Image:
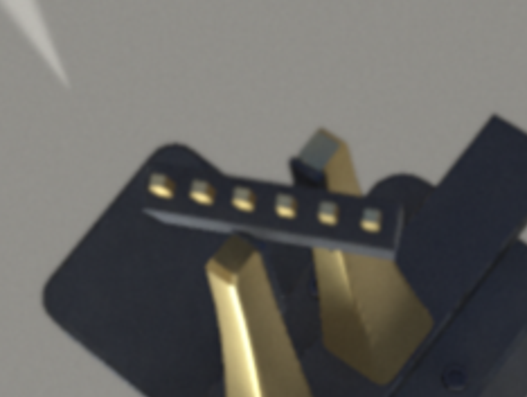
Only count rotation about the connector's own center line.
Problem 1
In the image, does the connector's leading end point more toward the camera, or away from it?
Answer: Toward

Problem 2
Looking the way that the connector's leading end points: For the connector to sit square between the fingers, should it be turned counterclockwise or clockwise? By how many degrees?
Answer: 27° counterclockwise
